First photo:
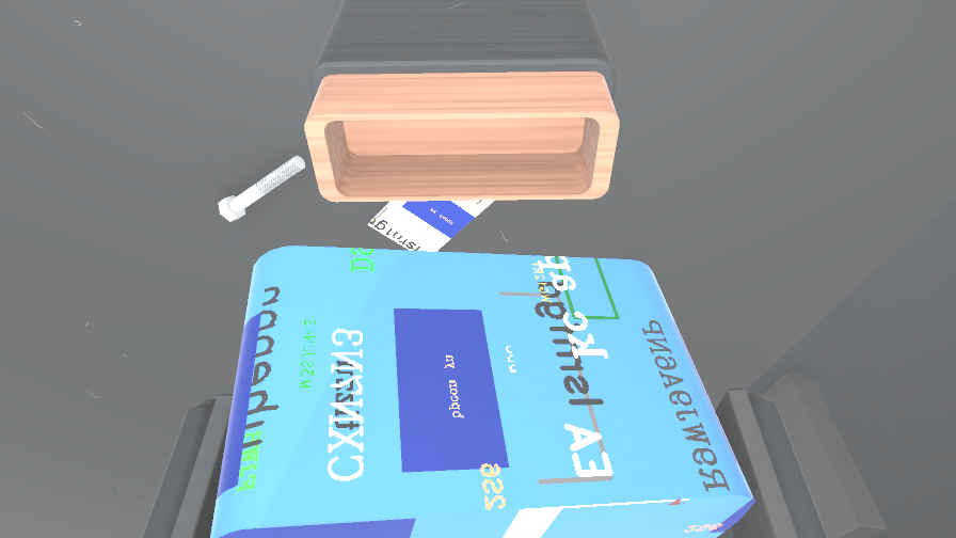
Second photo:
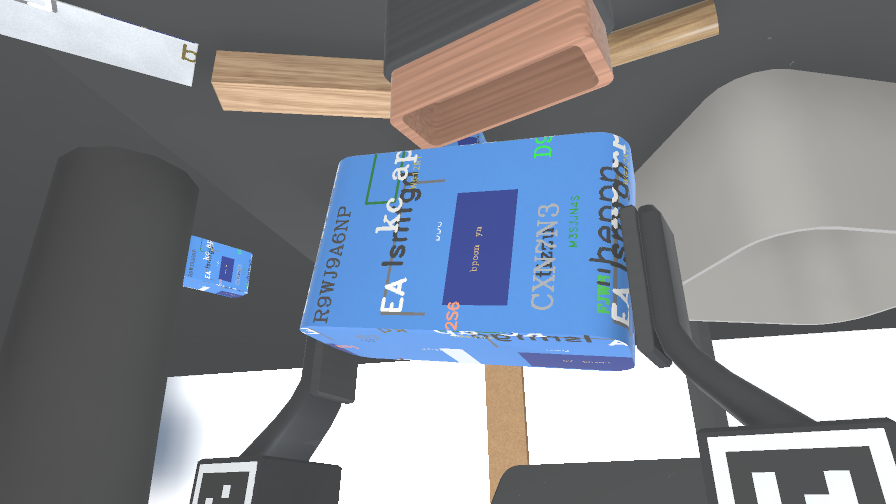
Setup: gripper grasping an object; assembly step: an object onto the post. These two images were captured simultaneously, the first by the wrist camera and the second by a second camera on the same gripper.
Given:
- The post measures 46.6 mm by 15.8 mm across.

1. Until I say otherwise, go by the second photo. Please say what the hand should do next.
Tilt the object's tail end 8° to the right, pivoting on its leading end. Twist it 12° anticlockwise, as seen from its tail end. Shift the object 3.5 mm to the right and 8.0 mm away from the viewer. Then guide it straight on.
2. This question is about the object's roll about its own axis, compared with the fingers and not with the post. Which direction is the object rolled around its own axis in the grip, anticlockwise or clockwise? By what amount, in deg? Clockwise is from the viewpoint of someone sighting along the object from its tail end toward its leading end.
12° clockwise
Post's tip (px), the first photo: (462, 159)
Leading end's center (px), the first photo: (459, 307)
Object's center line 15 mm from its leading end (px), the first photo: (473, 404)
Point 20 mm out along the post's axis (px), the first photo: (461, 245)
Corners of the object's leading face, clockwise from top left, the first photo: (249, 241), (665, 259), (608, 353), (261, 352)
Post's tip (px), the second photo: (496, 101)
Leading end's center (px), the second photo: (481, 177)
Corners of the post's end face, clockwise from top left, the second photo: (385, 119), (590, 32), (616, 81), (426, 152)
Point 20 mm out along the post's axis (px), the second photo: (500, 184)
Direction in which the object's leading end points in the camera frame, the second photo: [0.13, -0.92, 0.37]
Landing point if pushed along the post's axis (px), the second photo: (477, 77)
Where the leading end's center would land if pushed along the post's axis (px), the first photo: (461, 204)
